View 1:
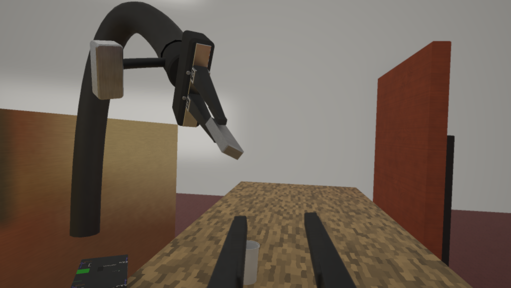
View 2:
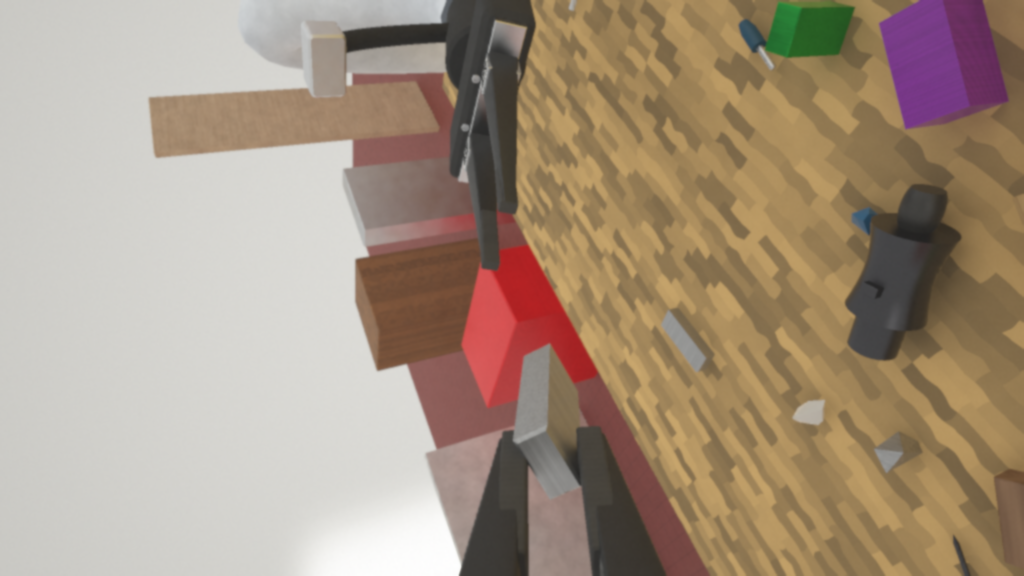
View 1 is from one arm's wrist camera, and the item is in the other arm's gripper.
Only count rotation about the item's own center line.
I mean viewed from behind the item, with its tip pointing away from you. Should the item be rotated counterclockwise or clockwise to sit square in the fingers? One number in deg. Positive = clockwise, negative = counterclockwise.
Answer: +25

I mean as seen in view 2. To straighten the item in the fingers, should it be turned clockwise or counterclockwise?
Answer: clockwise

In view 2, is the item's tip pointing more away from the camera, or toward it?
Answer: away
